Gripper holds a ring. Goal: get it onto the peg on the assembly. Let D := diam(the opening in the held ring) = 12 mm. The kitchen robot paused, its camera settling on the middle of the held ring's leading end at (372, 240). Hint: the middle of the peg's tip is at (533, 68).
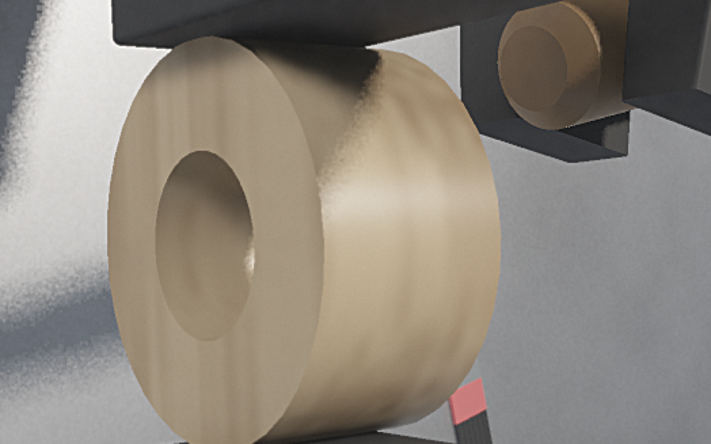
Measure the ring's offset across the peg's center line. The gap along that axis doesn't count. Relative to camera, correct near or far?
Far
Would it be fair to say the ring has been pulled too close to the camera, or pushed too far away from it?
pulled
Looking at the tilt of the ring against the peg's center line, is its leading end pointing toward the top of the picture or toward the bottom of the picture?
Down
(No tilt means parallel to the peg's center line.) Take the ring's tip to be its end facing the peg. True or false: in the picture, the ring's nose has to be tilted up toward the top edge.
True
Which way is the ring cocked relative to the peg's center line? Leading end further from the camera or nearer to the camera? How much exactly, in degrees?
3.3° nearer
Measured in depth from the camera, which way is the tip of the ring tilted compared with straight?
Toward the camera
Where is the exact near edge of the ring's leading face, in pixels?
(502, 212)
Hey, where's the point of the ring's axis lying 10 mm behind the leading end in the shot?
(250, 244)
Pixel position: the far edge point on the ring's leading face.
(268, 262)
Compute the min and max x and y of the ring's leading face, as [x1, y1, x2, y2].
[267, 49, 503, 427]
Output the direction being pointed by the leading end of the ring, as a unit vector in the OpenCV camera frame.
[0.81, -0.05, 0.59]
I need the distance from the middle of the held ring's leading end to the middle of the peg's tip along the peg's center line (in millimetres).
24.0
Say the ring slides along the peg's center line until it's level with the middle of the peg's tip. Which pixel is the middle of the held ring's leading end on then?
(583, 175)
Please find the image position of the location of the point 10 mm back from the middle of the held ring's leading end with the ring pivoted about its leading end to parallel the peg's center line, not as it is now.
(261, 274)
